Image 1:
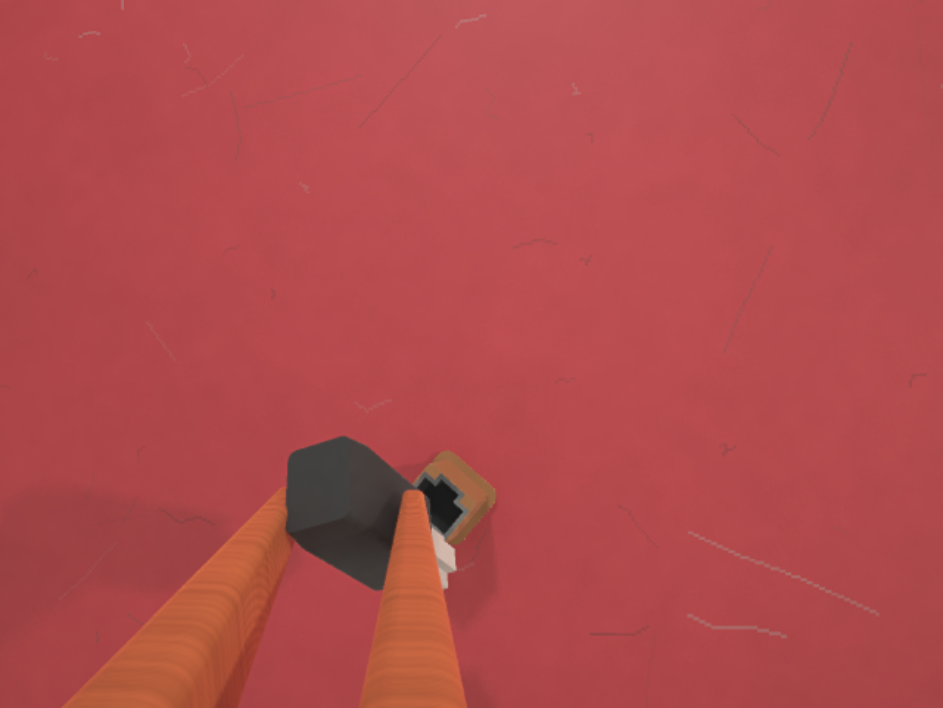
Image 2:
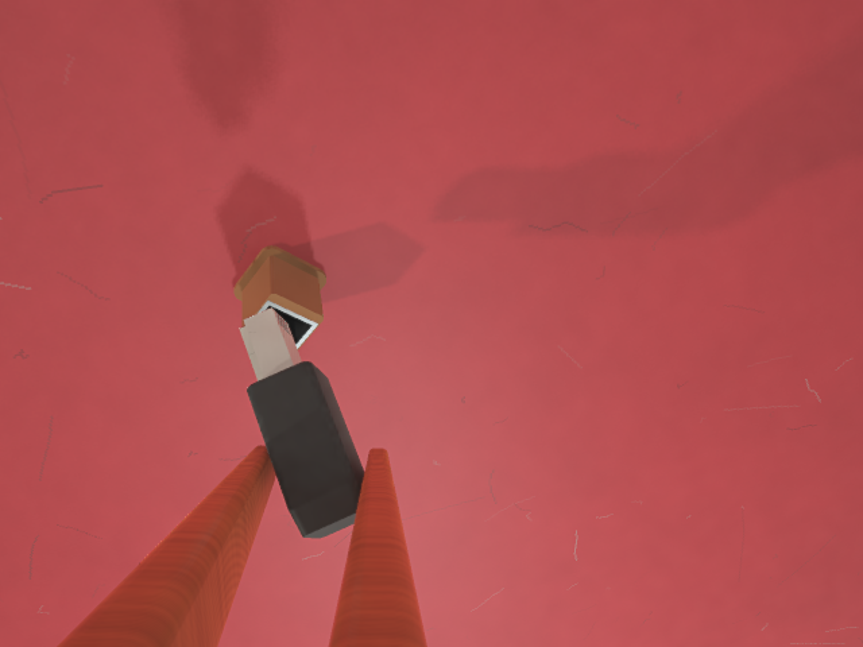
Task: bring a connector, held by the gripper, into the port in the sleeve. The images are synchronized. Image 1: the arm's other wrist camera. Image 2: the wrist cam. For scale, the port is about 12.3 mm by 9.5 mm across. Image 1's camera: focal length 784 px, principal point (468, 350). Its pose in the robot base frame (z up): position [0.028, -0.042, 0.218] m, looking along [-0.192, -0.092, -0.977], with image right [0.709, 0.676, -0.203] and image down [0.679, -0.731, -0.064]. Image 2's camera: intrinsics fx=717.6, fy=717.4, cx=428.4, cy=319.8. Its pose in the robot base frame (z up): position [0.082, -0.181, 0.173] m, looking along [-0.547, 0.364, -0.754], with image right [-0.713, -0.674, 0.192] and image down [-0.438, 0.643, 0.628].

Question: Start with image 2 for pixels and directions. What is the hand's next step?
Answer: Swing the connector's back end 16° to the left and 27° toward the viewer, pivoting on its tip. Turn it 35° anticlockwise, as seen from its back end. Shift the connector 3.8 mm to the right and 11.2 mm away from the viewer. Then push it straight in.
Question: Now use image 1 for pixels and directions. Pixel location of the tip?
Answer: (433, 565)
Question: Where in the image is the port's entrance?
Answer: (434, 505)
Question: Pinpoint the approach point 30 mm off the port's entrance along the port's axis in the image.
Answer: (398, 524)
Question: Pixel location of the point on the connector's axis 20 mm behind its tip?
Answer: (390, 535)
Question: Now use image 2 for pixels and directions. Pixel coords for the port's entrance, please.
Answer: (283, 325)
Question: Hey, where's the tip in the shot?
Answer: (265, 321)
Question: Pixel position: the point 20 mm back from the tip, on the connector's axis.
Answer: (296, 402)
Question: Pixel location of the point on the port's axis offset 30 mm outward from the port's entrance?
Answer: (288, 414)
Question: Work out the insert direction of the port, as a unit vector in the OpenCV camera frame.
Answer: [-0.19, -0.63, 0.75]
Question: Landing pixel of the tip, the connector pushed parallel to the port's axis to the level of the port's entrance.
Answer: (264, 288)
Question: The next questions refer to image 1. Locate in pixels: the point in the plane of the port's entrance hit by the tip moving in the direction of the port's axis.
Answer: (445, 555)
